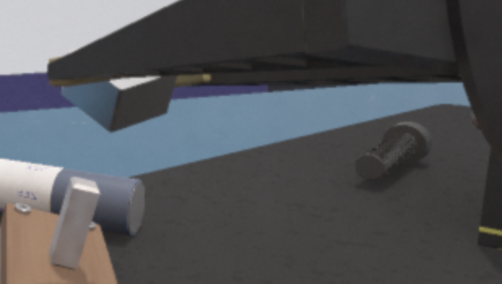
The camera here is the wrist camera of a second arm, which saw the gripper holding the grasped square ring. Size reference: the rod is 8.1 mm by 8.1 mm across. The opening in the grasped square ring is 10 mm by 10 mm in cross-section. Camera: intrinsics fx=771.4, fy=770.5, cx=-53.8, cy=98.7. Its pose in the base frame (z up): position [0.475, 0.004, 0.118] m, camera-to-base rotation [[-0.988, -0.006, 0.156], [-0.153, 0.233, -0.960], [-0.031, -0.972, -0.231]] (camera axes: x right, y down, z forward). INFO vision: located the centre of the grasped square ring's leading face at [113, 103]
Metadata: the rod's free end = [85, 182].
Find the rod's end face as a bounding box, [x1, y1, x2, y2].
[74, 176, 97, 188]
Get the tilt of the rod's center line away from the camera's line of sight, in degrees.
73
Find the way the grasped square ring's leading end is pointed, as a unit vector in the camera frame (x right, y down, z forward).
[-0.07, 0.83, 0.55]
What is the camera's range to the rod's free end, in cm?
23.2 cm
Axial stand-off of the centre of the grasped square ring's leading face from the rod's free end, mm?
26 mm
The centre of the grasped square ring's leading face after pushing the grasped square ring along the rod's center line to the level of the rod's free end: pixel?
[88, 189]
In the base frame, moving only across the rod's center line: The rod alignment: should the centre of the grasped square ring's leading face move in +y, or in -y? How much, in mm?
5 mm -y
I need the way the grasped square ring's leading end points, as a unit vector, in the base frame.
[0.15, -0.32, -0.93]
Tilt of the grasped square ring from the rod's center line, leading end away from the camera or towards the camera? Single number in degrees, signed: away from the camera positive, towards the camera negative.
21
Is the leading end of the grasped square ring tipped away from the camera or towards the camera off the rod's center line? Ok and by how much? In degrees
21 deg away
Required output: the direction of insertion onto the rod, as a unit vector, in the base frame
[0.26, 0.02, -0.97]
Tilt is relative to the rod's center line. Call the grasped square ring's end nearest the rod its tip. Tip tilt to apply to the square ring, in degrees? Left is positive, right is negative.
+3°
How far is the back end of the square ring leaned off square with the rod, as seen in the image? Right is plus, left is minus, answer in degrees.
-3°
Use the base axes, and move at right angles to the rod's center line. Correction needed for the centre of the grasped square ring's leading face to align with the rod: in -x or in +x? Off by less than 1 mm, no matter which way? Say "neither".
neither
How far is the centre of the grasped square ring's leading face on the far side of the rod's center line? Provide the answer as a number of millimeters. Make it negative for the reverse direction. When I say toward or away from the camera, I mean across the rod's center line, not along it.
-5
